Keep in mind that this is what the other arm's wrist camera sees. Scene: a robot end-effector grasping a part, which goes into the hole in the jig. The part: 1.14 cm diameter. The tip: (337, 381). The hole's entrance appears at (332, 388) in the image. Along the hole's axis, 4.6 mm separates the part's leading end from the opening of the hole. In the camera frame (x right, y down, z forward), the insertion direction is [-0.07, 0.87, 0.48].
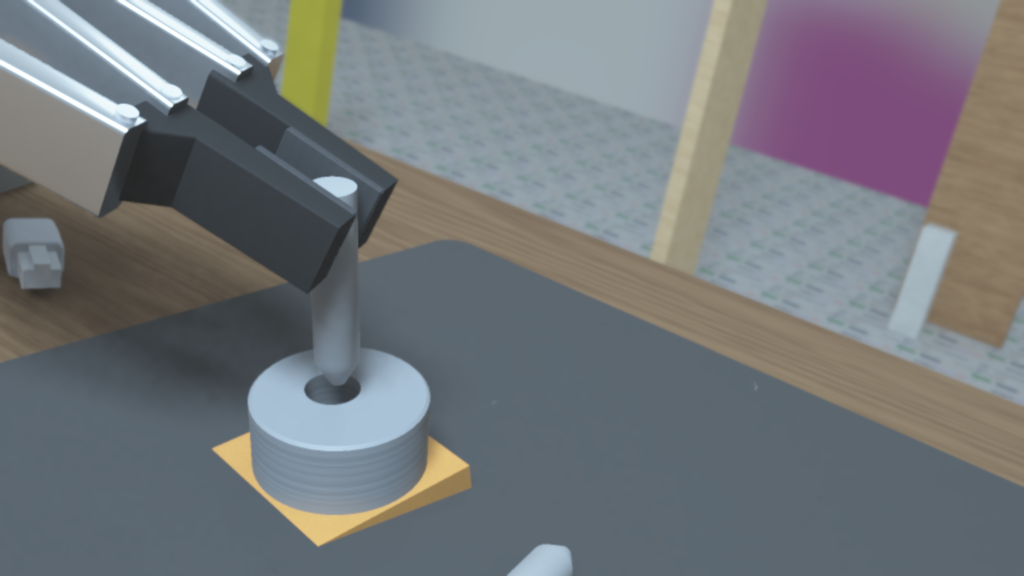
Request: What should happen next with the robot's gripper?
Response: Move the part 1.3 mm left and 3.3 mm to the far side. Then guide it straight in.
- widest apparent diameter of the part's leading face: 16 px
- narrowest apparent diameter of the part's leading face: 9 px
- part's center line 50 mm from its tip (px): (332, 201)
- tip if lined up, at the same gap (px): (332, 373)
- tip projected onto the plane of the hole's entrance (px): (338, 395)
